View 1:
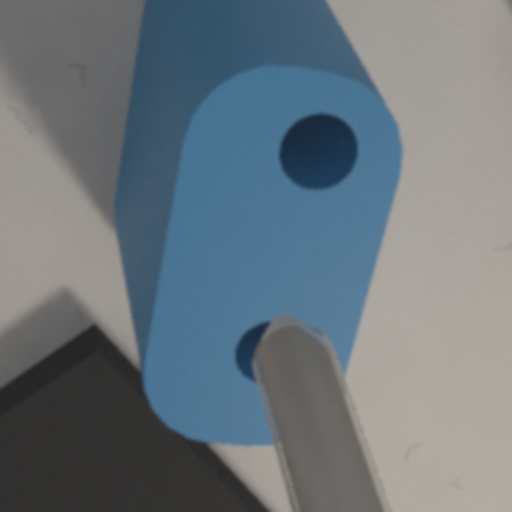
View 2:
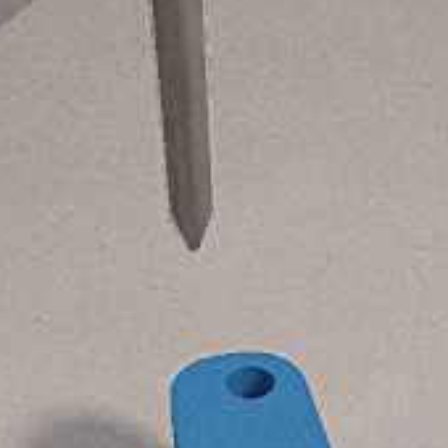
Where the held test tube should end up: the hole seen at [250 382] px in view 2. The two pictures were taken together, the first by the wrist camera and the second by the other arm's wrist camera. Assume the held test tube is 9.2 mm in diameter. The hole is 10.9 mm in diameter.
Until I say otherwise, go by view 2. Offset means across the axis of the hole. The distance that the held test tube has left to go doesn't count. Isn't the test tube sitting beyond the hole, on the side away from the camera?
No
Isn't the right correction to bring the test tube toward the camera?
No
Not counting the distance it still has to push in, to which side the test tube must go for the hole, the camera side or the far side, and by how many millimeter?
To the far side, 6.6 mm.
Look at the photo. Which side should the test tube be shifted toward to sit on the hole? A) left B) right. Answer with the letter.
B
